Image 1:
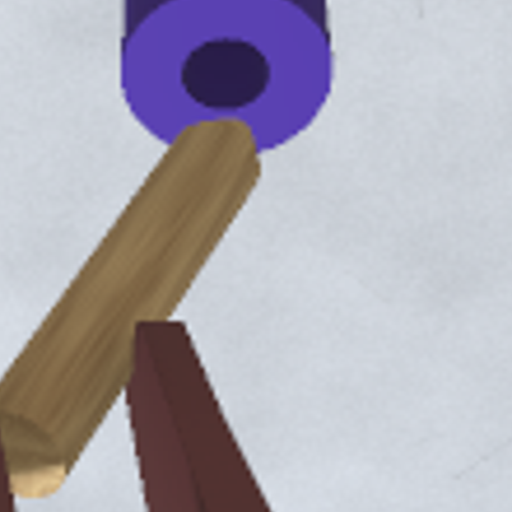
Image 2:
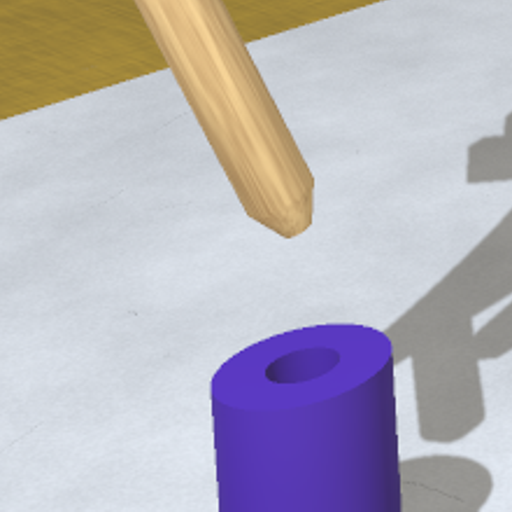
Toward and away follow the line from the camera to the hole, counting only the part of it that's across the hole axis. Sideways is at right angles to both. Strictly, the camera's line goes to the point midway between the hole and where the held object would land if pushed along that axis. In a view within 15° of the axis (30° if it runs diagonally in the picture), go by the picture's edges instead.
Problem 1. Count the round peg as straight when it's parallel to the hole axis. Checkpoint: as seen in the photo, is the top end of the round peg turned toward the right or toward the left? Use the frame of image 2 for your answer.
left

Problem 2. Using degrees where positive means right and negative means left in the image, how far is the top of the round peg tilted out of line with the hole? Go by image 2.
-20°

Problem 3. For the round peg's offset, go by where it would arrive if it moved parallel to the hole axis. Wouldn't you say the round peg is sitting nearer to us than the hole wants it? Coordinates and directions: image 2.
No

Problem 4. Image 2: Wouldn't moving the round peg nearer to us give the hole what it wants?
Yes

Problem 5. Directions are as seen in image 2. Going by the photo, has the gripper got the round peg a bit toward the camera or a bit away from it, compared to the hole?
A bit away from the camera, 4 mm.
